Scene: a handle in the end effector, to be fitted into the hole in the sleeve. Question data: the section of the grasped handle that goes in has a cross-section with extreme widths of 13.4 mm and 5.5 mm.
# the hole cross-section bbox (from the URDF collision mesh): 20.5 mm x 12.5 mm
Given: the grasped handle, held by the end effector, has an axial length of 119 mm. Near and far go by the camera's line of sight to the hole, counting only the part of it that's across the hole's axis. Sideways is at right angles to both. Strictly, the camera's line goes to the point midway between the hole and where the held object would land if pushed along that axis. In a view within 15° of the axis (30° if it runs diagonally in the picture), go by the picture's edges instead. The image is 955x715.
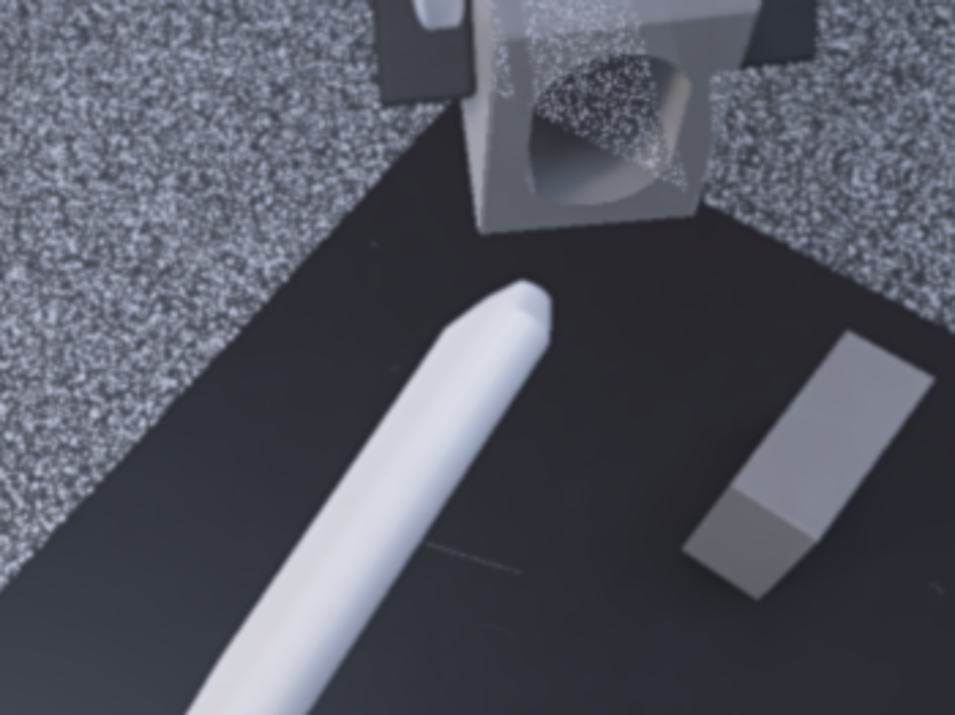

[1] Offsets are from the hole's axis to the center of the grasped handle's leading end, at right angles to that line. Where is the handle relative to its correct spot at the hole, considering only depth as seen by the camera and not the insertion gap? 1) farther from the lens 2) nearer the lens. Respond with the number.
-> 1

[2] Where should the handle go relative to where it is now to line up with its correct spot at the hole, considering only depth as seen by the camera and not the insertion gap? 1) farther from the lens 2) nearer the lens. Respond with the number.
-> 2

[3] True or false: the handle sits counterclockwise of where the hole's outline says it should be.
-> False.

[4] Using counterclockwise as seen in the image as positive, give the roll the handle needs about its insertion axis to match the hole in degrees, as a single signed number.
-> 29

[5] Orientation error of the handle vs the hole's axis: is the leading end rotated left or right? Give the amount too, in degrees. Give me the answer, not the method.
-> 34 degrees right

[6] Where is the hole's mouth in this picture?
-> (603, 135)

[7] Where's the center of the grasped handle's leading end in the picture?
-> (517, 302)

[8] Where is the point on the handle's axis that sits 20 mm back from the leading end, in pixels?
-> (396, 482)

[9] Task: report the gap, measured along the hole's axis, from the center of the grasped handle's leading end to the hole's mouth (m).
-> 0.0139

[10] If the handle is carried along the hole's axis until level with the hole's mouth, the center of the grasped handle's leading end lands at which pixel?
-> (499, 175)
